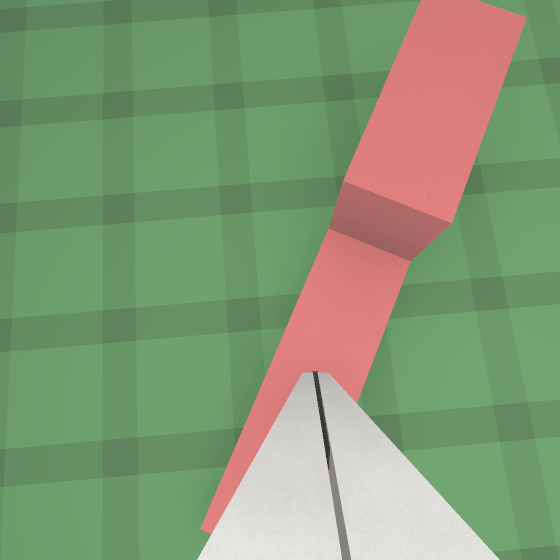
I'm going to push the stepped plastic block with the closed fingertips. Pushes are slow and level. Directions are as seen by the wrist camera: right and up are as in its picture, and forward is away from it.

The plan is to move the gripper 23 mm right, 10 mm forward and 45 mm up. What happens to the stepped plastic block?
It slides along with almost no turn.

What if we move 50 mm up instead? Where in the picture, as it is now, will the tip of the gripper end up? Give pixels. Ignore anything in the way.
[314, 217]
